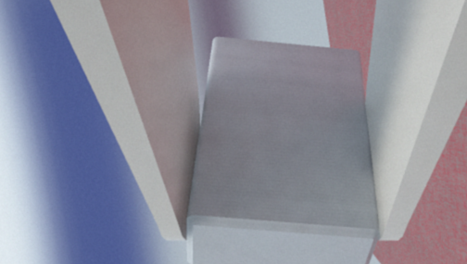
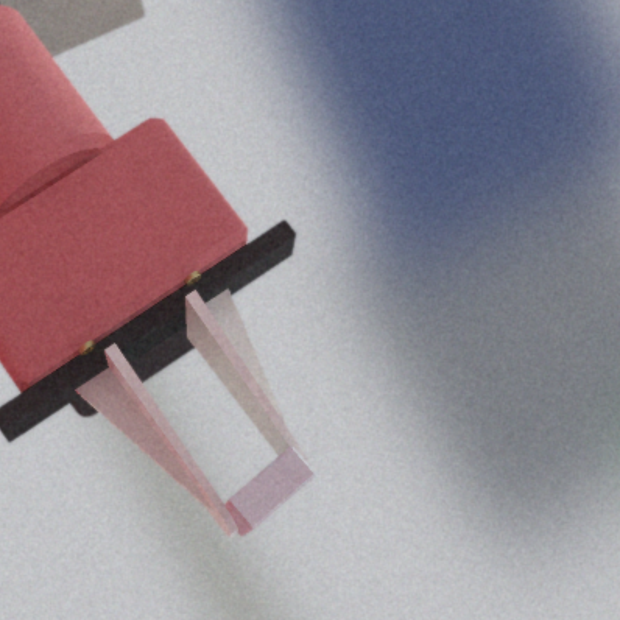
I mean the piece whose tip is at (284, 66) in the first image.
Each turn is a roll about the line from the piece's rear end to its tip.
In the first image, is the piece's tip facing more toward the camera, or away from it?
Away

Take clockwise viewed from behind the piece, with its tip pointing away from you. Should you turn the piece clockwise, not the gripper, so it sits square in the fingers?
No
